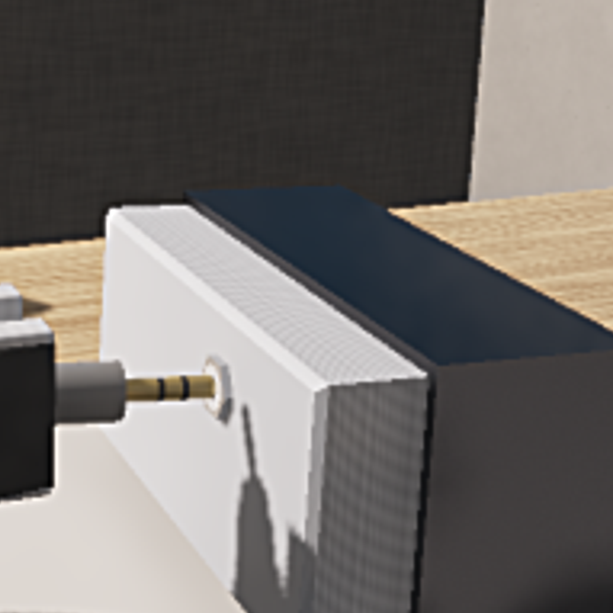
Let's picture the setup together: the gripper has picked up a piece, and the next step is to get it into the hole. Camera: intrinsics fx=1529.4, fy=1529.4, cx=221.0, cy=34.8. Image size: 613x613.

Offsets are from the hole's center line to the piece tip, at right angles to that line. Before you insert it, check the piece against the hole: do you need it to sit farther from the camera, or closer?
Farther
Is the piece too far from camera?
No
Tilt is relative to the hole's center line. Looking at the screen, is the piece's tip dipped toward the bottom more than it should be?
Yes
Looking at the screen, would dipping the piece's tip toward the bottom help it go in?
No
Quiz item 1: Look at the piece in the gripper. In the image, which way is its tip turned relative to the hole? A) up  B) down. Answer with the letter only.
B
